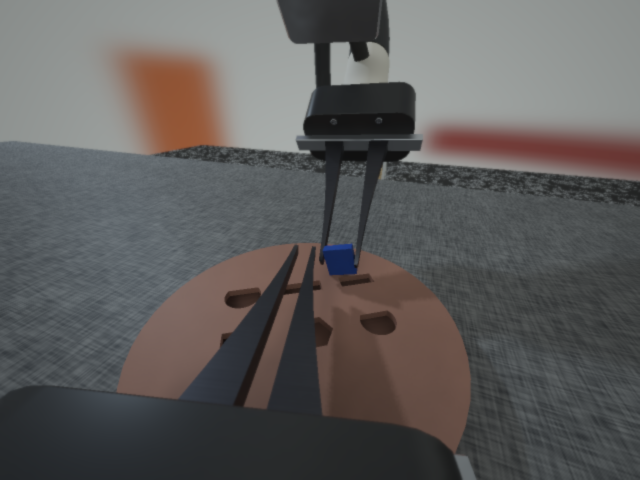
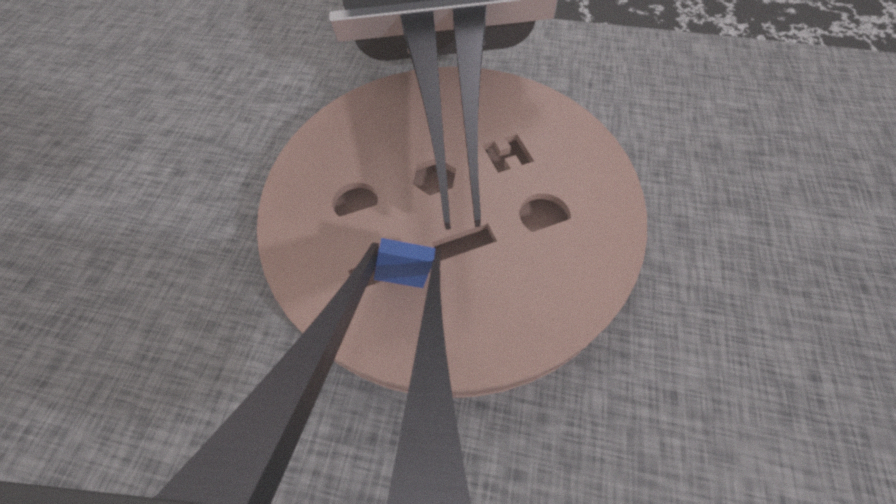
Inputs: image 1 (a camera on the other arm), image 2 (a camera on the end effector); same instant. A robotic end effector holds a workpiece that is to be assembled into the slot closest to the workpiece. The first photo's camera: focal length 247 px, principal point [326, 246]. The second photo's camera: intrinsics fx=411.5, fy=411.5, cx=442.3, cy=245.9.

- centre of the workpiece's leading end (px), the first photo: [343, 272]
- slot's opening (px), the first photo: [356, 279]
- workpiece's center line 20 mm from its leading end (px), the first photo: [337, 248]
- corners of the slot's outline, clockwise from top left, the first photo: [338, 277], [369, 273], [374, 281], [342, 286]
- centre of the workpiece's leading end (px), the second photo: [399, 277]
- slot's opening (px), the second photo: [378, 271]
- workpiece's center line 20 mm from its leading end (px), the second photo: [407, 250]
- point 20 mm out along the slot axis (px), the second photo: [369, 246]
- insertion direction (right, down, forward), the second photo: [0.03, 0.49, 0.87]
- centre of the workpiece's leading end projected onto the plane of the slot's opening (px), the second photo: [400, 280]
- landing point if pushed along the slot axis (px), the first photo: [343, 275]
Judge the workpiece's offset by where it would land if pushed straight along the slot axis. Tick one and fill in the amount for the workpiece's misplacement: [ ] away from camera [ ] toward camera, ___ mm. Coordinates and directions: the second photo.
Toward camera, 7 mm
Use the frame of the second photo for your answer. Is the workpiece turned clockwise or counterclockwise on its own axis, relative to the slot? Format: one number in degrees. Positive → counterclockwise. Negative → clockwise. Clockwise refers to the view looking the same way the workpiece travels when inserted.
-25.9
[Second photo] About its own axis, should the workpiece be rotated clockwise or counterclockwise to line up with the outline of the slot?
counterclockwise
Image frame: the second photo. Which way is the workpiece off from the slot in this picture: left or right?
right
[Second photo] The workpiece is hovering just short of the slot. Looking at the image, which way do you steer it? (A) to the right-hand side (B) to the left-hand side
B
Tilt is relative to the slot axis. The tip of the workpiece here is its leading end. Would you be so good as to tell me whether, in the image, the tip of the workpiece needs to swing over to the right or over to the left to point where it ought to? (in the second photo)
It needs to swing 14.0° over to the right.
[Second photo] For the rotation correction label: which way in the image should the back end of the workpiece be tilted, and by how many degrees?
Left, 14.0°
